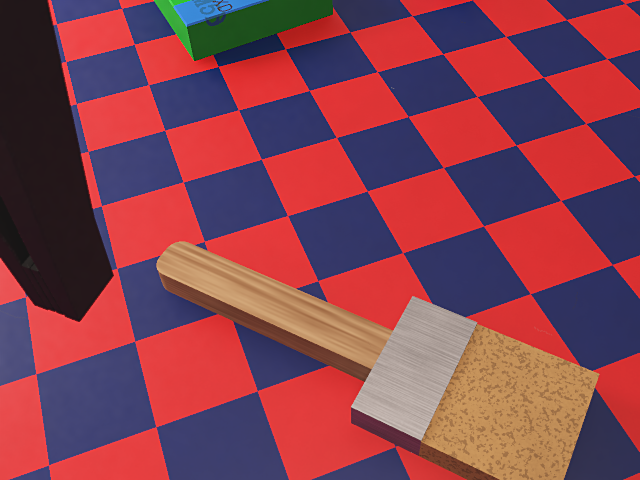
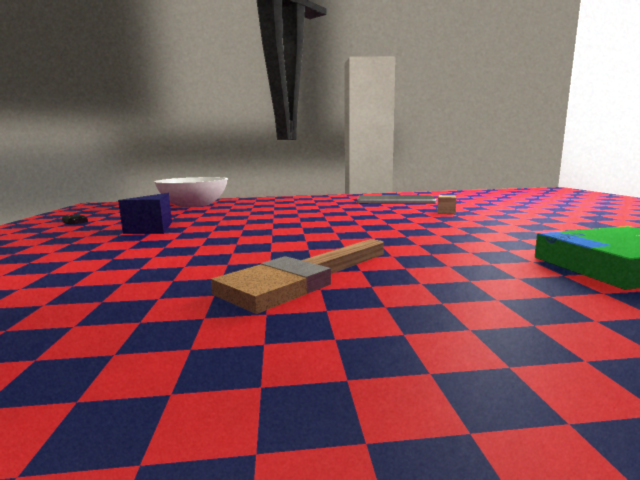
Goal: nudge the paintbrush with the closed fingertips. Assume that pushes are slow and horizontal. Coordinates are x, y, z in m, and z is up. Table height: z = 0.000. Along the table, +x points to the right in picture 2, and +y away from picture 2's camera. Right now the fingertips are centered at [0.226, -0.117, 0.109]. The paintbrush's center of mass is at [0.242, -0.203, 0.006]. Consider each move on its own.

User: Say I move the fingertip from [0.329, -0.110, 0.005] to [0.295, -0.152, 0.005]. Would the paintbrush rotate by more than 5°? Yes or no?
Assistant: No

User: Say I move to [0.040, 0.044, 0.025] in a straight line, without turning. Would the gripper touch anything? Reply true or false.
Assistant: true

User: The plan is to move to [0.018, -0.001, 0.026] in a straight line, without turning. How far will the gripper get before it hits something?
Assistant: About 0.201 m

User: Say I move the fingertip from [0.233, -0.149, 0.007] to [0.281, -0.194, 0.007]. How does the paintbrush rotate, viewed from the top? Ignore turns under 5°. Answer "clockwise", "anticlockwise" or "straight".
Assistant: clockwise

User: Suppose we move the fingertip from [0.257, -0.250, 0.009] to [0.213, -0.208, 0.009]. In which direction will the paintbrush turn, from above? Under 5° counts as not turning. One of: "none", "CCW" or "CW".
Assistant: CW

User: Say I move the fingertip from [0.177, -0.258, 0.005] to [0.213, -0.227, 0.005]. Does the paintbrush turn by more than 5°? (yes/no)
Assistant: no

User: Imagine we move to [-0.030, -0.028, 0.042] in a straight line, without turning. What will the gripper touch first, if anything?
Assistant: Nothing

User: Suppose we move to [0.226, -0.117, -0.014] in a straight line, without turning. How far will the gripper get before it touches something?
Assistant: About 0.109 m

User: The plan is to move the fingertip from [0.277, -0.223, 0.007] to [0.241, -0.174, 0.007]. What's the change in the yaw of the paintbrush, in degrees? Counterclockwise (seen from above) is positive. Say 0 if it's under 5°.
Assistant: 37

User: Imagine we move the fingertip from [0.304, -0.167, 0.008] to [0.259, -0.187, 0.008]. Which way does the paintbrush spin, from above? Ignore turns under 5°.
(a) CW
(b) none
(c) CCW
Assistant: c

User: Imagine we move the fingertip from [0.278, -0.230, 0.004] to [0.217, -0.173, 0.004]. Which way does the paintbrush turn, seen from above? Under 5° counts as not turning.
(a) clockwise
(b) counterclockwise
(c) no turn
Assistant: b
